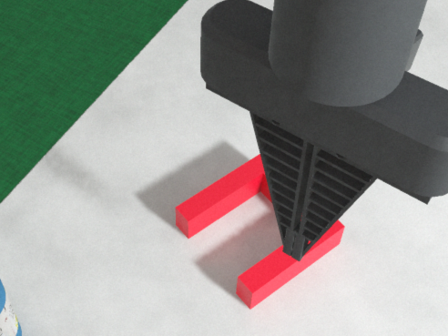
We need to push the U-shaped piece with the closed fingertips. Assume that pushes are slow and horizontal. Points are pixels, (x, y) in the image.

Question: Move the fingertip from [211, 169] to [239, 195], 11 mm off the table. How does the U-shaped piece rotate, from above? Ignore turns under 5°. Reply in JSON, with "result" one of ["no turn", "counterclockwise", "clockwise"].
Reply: {"result": "no turn"}
